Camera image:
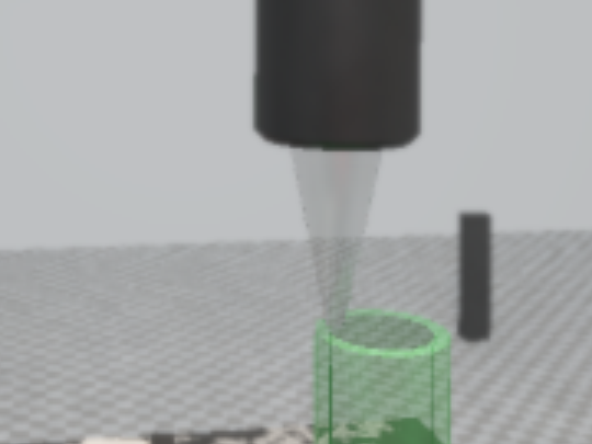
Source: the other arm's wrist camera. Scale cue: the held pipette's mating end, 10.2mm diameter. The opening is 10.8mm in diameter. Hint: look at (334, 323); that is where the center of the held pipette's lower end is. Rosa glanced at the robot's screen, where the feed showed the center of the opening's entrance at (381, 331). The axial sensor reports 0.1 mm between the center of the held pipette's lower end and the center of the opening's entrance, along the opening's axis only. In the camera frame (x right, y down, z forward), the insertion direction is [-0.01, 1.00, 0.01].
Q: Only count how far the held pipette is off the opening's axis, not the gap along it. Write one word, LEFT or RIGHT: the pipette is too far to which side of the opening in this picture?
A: LEFT

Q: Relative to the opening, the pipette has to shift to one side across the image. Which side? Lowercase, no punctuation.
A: right

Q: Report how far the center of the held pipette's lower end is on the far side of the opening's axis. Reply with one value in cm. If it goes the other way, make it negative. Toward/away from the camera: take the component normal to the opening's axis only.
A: +0.10

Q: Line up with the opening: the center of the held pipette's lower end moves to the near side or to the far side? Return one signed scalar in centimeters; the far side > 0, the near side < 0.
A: -0.10

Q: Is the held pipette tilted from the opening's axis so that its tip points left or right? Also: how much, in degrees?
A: 0°

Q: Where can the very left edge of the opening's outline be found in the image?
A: (330, 327)

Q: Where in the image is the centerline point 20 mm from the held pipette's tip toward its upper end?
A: (336, 137)

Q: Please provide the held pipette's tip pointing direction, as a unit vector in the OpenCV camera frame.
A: [-0.01, 1.00, 0.01]

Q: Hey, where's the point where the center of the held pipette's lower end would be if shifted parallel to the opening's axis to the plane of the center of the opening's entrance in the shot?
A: (334, 324)
